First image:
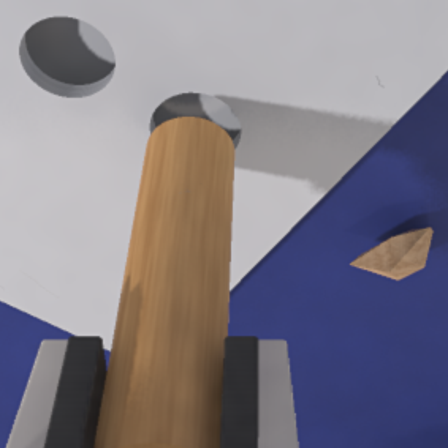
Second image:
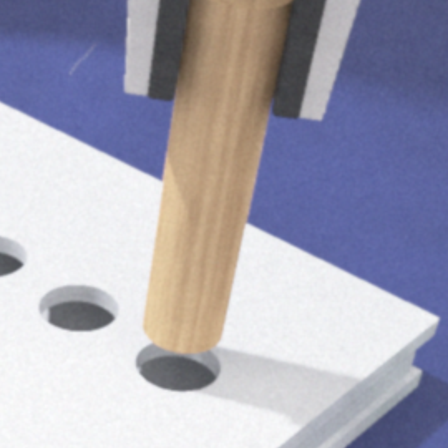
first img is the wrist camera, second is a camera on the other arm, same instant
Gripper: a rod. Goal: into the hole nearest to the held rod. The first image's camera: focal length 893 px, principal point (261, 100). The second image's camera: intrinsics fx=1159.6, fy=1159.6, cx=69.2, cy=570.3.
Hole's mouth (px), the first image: (195, 130)
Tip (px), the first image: (190, 152)
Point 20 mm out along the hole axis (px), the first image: (185, 187)
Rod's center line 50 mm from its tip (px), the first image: (171, 333)
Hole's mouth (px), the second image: (177, 364)
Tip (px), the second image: (182, 328)
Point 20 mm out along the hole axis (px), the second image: (186, 294)
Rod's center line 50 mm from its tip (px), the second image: (218, 127)
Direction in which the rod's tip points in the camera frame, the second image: [-0.07, 0.66, 0.74]
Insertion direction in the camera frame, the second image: [-0.04, 0.67, 0.74]
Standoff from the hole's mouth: 9.8 mm
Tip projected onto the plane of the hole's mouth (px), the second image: (178, 361)
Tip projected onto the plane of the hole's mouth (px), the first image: (195, 125)

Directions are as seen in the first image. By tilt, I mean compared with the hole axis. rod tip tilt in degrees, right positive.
-2

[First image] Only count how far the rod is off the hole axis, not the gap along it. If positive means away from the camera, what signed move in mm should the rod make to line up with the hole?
+1.2 mm

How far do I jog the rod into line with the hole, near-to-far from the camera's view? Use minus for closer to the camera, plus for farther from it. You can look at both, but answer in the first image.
+1.2 mm
